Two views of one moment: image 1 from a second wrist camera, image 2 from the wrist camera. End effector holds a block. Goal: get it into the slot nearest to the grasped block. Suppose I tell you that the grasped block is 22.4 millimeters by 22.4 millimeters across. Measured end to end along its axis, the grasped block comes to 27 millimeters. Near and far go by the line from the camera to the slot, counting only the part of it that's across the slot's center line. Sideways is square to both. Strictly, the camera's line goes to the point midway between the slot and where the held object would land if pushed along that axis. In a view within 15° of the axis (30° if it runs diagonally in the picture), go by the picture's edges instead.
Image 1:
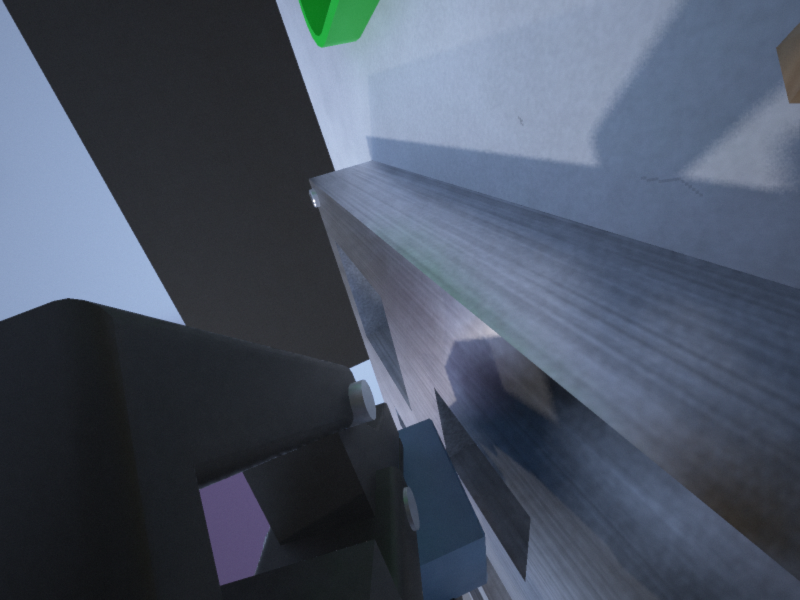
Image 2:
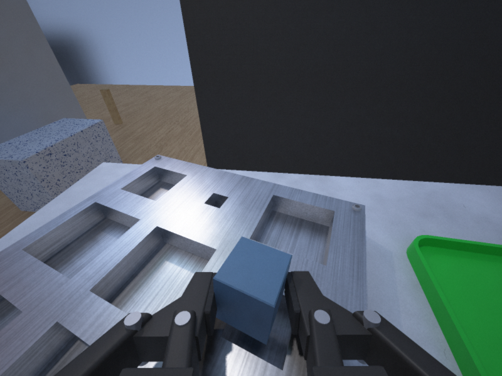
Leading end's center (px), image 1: (458, 496)
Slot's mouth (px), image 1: (477, 479)
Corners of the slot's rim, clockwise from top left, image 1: (433, 387), (530, 517), (525, 582), (447, 458)
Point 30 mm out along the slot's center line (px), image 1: (325, 572)
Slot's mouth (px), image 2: (262, 318)
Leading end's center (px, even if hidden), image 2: (251, 305)
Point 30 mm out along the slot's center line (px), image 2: (264, 284)
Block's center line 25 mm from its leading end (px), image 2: (255, 268)
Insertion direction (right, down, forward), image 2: [0.01, 0.79, 0.62]
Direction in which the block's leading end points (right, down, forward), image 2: [-0.05, 0.85, 0.53]
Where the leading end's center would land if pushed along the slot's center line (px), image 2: (251, 308)
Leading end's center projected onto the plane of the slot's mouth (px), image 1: (473, 486)
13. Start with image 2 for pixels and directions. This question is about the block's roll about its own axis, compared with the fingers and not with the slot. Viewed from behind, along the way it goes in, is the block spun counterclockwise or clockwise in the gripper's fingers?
clockwise
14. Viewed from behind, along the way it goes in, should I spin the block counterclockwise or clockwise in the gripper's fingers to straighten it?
counterclockwise
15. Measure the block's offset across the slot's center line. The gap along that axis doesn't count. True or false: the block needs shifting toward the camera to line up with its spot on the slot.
True
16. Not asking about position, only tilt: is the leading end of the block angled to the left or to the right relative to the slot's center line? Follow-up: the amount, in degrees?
Left, 3°
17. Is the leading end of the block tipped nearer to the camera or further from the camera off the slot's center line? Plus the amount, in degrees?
Nearer, 6°
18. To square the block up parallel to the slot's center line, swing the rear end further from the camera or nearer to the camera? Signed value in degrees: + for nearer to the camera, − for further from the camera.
6
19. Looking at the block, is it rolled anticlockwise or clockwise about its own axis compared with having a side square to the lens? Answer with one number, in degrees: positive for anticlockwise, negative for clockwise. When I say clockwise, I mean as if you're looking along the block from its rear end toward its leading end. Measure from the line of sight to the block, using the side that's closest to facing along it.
-18
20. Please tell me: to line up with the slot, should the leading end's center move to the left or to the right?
Right
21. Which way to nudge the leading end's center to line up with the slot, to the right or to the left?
Right
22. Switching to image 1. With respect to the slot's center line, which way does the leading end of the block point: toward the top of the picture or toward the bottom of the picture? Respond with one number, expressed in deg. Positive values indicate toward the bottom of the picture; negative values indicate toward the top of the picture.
7
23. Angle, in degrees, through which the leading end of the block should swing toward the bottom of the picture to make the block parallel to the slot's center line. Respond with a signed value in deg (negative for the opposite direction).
-7
